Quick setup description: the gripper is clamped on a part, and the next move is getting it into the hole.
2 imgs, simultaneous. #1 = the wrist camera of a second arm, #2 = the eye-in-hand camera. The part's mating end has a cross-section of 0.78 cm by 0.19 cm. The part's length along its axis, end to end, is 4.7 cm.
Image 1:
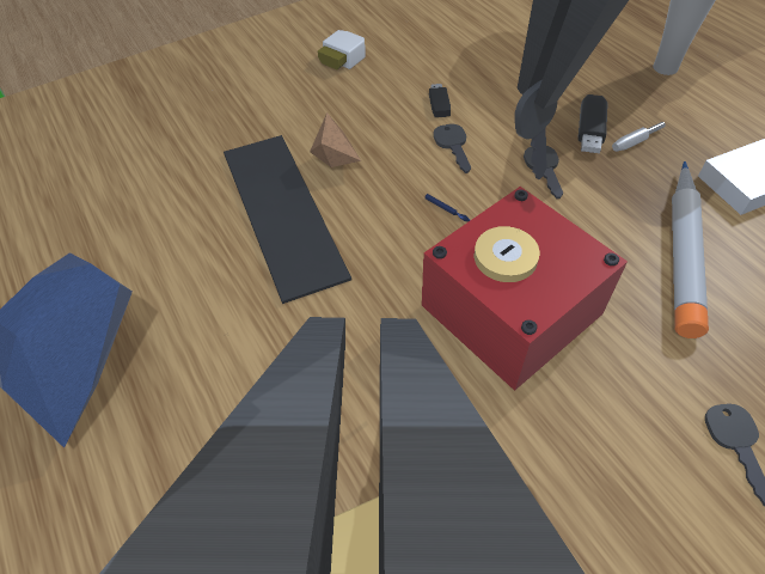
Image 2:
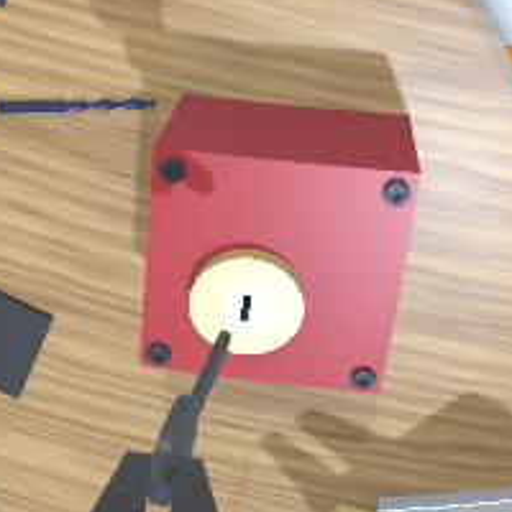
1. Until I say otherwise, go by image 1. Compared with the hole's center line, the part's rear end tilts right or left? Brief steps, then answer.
Tip at (539, 177)
30 mm back along its center line: (536, 123)
If it were straight, that would be at (552, 121)
The difference has a component of 15.0 px left
At about 2.56 px/mm, that's 15.0 / 2.56 = 5.9 mm
Its rear end leans asin(5.9 / 30) = 11° that way, so its tip points right
So: left

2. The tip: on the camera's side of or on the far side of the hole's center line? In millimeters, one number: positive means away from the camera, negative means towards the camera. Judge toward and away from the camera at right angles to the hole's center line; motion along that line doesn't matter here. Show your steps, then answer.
Image 1: tip at (539, 177), hole at (507, 250)
Image 2: tip at (227, 335), hole at (245, 308)
Let g be the gap along the axis, d the offset away from image 1's camera, and s the offset to the right in image 1
s ≈ 6.6 mm
In image 1 it looks 33.7 mm out along the axis: 0.65 g + 0.76 d - 0.01 s = 33.7
In image 2 it looks 6.9 mm out along the axis: 0.53 g - 0.68 d - 0.52 s = 6.9
Solving: g = 36.5 mm, d = 13.2 mm
So: 13.2
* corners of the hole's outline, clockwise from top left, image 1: (499, 253), (511, 244), (515, 247), (503, 256)
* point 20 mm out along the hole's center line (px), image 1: (513, 221)
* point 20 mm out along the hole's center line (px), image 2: (236, 348)
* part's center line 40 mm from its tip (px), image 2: (168, 462)
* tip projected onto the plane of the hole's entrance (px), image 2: (245, 260)
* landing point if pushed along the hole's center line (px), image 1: (525, 233)
